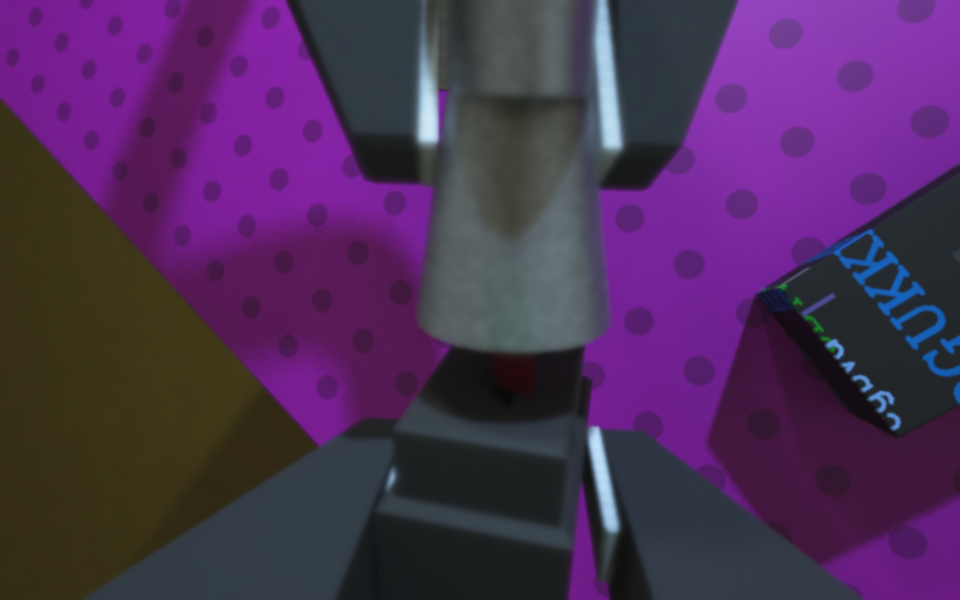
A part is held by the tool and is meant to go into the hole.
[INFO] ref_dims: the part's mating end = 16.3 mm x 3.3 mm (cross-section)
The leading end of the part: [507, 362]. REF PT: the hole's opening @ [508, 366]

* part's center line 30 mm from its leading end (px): [516, 77]
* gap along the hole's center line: 1.3 mm
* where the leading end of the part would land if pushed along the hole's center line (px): [506, 373]
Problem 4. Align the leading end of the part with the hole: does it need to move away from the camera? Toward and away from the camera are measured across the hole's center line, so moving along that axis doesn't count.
yes
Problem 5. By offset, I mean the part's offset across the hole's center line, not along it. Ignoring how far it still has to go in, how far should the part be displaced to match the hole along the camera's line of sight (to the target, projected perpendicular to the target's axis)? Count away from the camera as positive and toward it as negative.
+1.7 mm
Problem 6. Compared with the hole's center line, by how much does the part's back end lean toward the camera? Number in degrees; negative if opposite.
-0.6
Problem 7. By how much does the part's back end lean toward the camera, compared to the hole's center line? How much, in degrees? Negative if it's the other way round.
-0.6
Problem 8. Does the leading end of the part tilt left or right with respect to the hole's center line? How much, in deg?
right, 1.0°
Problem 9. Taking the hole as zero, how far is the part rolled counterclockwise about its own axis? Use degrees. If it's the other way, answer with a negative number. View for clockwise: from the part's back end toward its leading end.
+17.6
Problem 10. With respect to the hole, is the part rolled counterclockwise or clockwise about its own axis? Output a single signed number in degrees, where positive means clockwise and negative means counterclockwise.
-17.6
